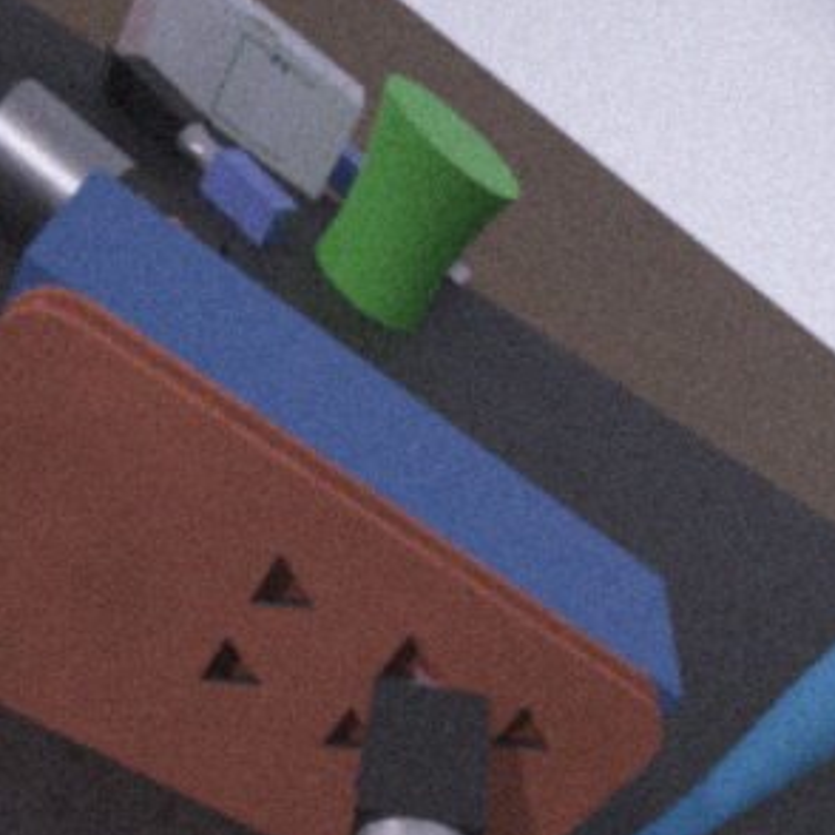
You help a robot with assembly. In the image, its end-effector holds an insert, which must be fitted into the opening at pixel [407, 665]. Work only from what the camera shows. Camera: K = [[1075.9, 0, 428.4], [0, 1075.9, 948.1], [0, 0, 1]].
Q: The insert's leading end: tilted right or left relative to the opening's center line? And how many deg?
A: 0°

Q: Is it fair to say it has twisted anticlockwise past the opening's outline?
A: Yes

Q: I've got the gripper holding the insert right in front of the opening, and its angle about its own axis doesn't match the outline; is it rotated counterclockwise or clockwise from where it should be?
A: It's rotated 25° counterclockwise from where it should be.

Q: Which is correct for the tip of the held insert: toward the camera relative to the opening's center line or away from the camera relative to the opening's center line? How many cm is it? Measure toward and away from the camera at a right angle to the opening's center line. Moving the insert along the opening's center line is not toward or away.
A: 0.73 cm toward

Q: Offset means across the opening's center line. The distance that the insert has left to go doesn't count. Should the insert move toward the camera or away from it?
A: away

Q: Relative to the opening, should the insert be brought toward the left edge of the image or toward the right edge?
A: It should be brought toward the left edge.

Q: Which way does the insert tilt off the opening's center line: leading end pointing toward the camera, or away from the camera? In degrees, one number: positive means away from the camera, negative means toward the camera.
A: 0

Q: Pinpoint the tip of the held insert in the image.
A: [427, 691]

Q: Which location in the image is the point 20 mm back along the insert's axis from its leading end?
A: [421, 768]

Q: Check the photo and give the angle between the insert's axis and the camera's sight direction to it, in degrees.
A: 37

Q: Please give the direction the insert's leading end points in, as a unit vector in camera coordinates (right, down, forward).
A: [0.05, -0.77, 0.64]

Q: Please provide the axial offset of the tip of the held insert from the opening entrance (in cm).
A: 1.69

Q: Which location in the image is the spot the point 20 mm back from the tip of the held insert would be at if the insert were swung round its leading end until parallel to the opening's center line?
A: [421, 768]

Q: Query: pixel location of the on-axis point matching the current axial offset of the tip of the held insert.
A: [402, 722]

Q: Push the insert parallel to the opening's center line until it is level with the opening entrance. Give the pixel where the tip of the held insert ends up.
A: [432, 634]
